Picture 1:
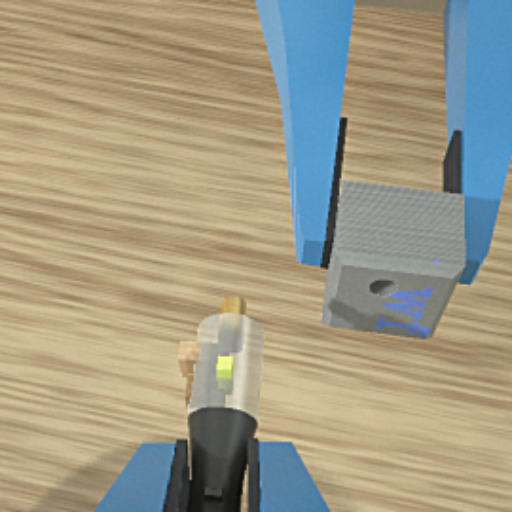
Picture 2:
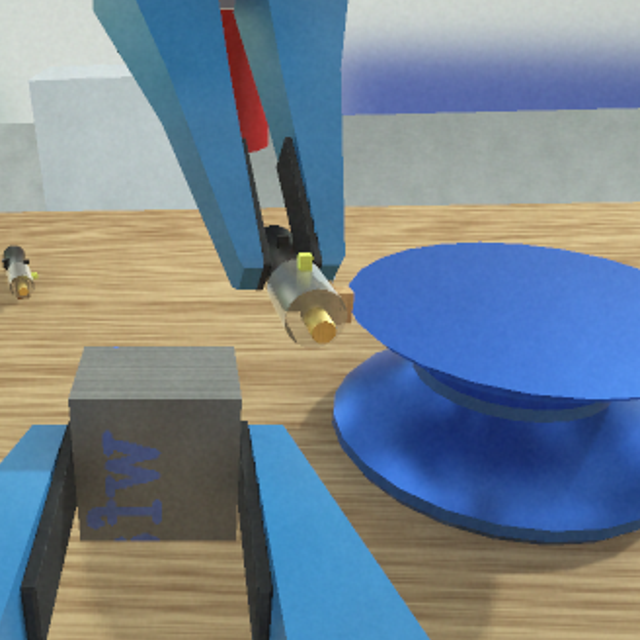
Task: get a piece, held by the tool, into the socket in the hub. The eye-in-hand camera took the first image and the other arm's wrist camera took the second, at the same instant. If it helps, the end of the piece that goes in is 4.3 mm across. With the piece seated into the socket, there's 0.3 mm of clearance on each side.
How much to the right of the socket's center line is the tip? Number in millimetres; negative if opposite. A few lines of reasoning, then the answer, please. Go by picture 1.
Tip at (234, 303), socket at (383, 288)
Gap along the axis ≈ 10.3 mm
Pushed straight in, it lands at (243, 256)
Its miss has a component of 143.0 px to the left
Scale that way ≈ 5.54 px/mm
Offset = 143.0 / 5.54 = 25.8 mm
So: -25.8
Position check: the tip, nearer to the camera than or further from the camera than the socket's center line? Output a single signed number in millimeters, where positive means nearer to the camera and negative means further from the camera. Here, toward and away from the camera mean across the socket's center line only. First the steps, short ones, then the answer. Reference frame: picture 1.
Picture 1: tip at (234, 303), socket at (383, 288)
Picture 2: tip at (324, 332), socket at (169, 381)
Let g be the gap along the axis, d the offset away from picture 1's camera, and s the offset to the right in picture 1
s ≈ -25.8 mm
In picture 1 it looks 3.6 mm out along the axis: 0.8 g + 0.6 d + 0.08 s = 3.6
In picture 2 it looks 9.5 mm out along the axis: 0.45 g - 0.89 d - 0.03 s = 9.5
Solving: g = 10.5 mm, d = -4.5 mm
So: 4.5
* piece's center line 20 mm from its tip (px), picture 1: (224, 406)
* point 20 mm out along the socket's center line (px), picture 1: (376, 383)
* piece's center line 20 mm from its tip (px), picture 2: (298, 291)
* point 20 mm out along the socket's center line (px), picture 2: (172, 332)
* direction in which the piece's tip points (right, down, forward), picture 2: [0.08, 0.46, -0.88]
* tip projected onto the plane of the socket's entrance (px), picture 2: (335, 358)
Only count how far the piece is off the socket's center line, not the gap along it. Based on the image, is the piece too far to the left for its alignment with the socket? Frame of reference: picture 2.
No
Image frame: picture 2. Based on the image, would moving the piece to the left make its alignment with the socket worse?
No
